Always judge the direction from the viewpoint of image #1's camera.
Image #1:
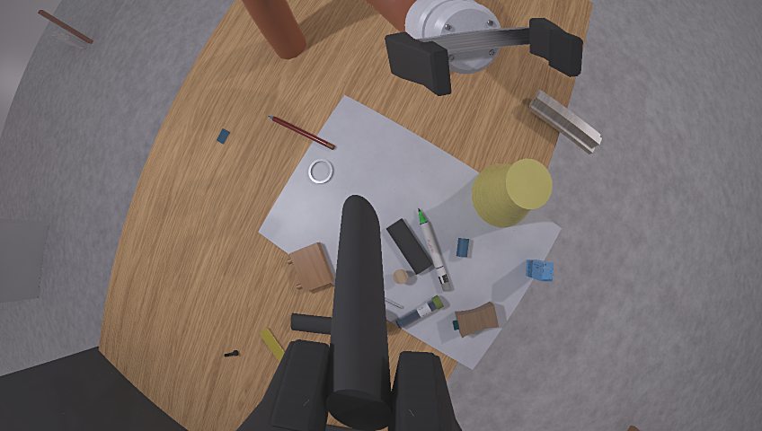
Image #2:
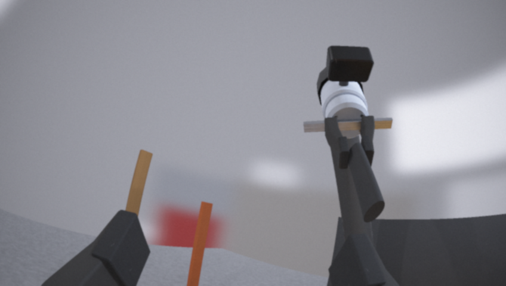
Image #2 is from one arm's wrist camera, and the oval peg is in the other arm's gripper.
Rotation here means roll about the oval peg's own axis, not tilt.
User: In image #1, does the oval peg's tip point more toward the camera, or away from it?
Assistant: Away
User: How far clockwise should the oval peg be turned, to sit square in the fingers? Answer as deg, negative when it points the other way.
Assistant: 17
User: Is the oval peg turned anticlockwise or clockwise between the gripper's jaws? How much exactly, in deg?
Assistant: Anticlockwise, 17 degrees
